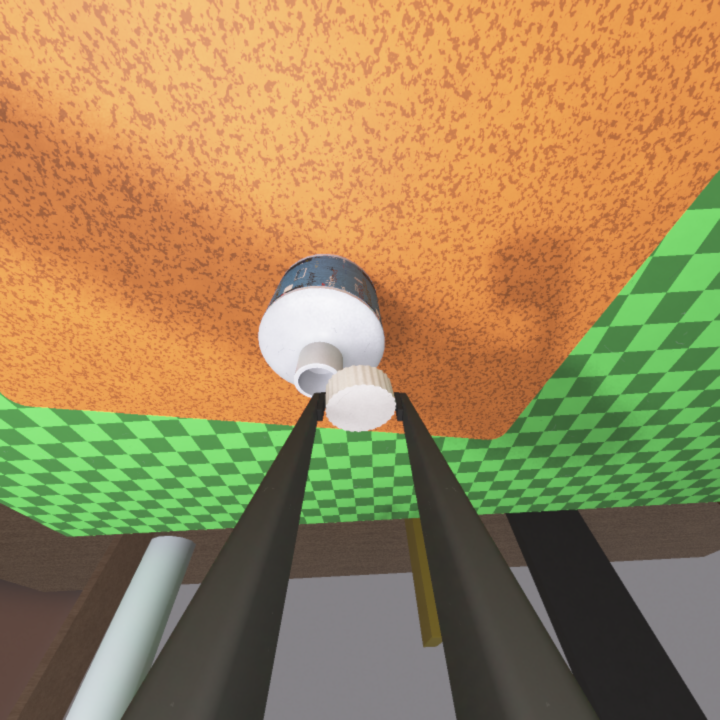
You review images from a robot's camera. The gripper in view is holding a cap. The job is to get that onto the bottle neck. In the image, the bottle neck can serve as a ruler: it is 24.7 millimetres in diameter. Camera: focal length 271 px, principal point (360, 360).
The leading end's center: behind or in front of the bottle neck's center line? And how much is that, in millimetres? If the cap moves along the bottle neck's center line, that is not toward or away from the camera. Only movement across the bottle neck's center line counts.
In front, 3.0 mm

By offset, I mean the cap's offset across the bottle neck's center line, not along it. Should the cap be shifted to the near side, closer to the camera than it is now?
No

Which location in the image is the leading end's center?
(358, 390)

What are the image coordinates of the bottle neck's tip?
(318, 382)

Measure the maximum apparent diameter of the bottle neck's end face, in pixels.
47 px

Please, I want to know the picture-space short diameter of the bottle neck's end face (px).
33 px

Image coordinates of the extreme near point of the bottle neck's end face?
(317, 365)

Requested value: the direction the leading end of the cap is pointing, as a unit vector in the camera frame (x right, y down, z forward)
[-0.09, -0.63, 0.77]

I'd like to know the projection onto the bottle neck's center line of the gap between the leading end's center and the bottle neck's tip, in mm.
7.1 mm

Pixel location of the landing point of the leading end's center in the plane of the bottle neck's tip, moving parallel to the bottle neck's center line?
(358, 379)
